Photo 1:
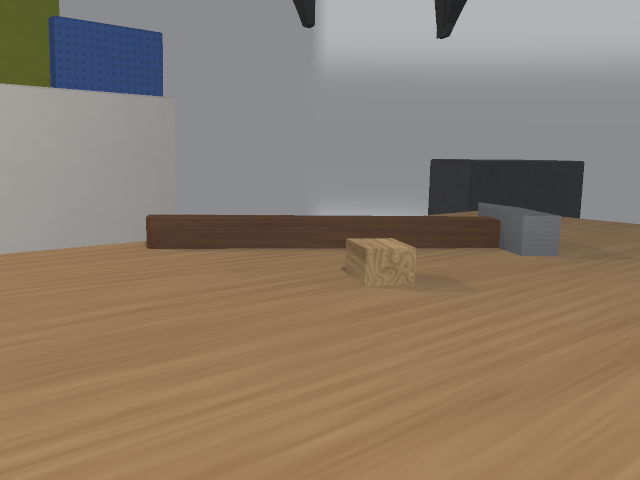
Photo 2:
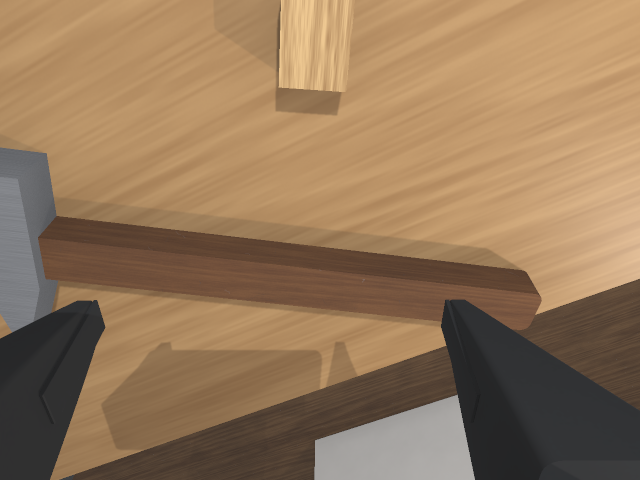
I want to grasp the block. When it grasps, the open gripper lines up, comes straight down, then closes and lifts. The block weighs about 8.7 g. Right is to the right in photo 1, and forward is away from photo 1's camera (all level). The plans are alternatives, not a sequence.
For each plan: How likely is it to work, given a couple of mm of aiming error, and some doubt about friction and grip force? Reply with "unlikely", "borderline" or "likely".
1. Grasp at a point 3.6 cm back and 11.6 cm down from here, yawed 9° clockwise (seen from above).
likely
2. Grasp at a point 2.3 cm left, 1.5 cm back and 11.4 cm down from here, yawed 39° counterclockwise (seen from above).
unlikely
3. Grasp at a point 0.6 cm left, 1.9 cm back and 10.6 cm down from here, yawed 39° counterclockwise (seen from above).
unlikely
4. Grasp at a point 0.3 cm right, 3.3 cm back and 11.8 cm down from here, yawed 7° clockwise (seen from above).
likely
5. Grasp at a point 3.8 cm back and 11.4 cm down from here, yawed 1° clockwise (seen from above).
likely
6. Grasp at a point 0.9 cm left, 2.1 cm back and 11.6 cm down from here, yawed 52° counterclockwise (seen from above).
unlikely
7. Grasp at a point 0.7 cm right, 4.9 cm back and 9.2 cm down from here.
unlikely
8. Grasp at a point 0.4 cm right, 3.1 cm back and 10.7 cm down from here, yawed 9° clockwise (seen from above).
borderline
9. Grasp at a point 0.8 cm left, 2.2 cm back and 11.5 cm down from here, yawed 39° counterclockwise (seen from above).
unlikely
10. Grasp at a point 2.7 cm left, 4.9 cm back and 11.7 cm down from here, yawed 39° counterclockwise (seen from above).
unlikely
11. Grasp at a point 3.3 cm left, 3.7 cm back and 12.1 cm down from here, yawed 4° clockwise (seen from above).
unlikely
